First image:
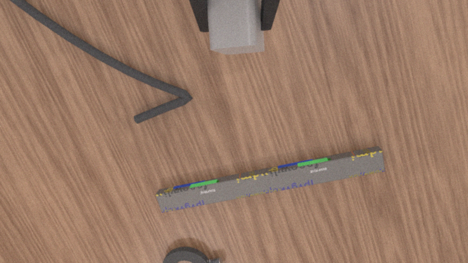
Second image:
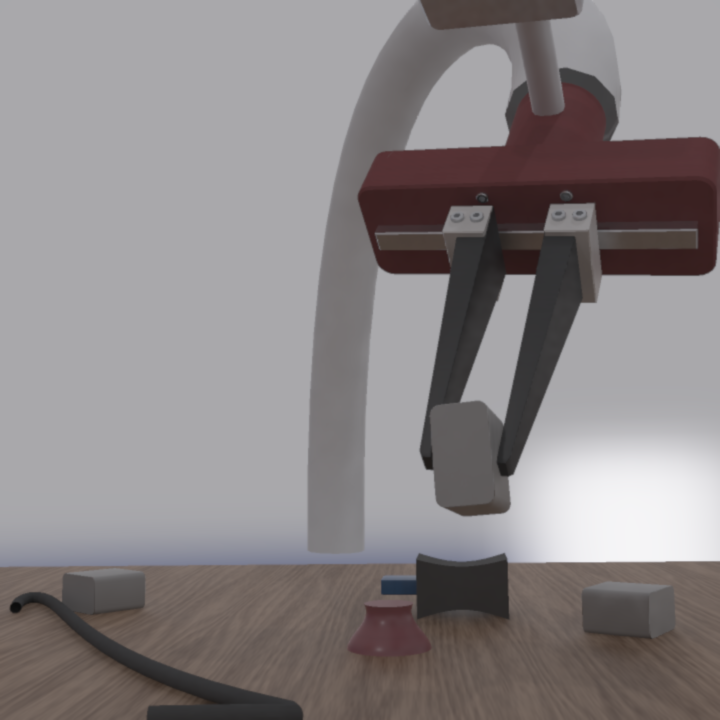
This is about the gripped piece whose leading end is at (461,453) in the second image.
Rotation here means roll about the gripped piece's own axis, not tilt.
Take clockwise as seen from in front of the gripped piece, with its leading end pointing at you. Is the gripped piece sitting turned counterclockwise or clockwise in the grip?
Counterclockwise
